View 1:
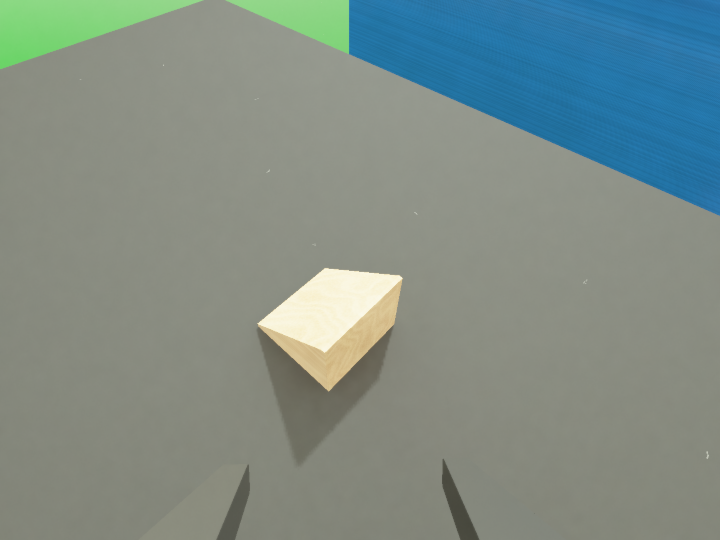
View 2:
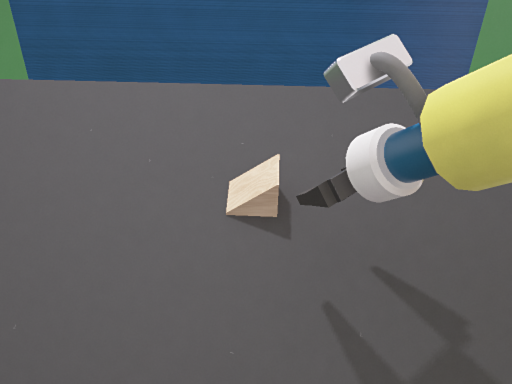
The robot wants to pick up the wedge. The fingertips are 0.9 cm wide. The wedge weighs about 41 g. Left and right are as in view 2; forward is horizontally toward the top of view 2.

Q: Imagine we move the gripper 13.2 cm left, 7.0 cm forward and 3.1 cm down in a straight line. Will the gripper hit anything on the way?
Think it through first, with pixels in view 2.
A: Path of the gripper's tip: (323, 185) to (191, 163)
Height above the table: 7.1 cm to 4.1 cm
Nothing is in the way.
Answer: No.
